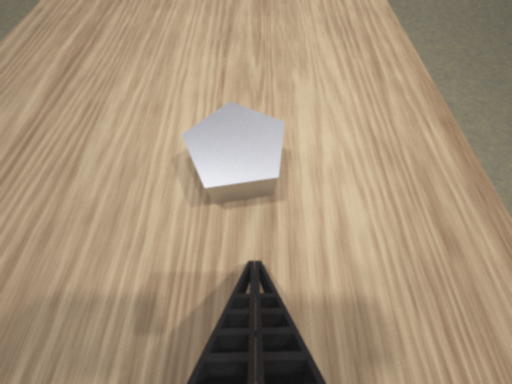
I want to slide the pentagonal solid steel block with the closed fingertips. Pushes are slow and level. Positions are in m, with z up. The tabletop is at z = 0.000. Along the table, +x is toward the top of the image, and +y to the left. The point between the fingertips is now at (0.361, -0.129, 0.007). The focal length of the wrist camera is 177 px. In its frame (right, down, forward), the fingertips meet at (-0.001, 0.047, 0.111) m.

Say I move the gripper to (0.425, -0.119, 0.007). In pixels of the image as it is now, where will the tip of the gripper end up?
(241, 177)

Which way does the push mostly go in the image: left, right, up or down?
up

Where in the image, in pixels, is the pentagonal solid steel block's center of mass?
(238, 154)

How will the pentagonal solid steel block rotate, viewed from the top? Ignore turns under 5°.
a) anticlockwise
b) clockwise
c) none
c

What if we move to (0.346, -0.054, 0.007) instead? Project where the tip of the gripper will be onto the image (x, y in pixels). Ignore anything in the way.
(127, 296)

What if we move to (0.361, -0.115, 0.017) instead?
(230, 268)
